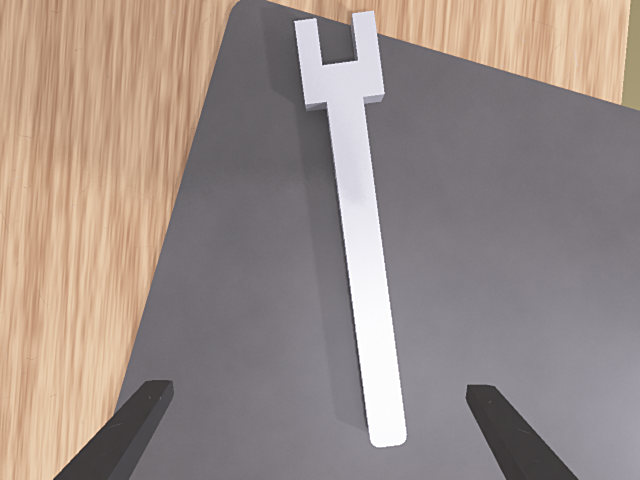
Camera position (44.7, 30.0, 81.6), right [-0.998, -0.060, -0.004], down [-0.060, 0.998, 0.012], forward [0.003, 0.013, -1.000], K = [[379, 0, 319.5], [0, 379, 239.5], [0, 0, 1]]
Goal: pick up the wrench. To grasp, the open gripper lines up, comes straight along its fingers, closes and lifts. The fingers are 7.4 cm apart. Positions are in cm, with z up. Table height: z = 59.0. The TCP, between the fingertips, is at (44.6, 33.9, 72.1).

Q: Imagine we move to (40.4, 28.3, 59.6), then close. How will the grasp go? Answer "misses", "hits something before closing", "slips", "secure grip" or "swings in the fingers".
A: secure grip

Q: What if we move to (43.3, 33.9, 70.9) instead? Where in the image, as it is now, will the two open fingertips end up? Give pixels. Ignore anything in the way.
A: (234, 373) and (496, 377)

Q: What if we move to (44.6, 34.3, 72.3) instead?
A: (168, 410) and (469, 414)
